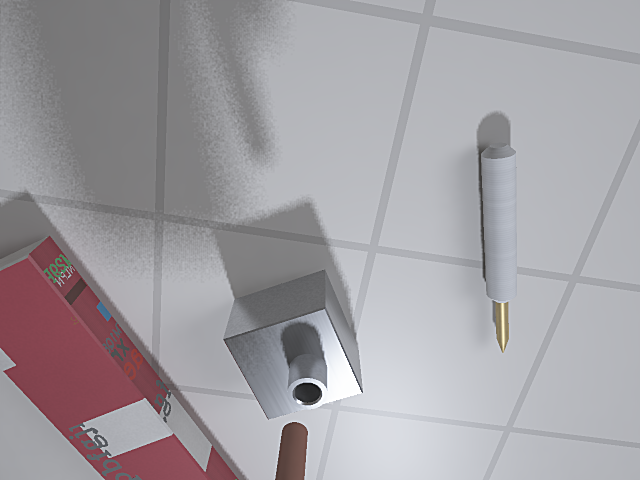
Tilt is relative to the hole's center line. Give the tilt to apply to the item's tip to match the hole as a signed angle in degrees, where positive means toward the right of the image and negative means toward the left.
-2°
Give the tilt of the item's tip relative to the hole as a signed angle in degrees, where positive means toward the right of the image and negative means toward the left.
+2°
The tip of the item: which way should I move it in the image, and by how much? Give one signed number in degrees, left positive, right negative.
2°
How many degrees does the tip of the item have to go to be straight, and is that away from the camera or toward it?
4°, toward the camera
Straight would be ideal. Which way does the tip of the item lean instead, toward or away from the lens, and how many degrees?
Away from the lens, 4°
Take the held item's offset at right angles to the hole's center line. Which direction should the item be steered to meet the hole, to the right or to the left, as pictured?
It should be steered to the right.
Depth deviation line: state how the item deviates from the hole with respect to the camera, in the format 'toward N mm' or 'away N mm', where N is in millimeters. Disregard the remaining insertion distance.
toward 3.1 mm
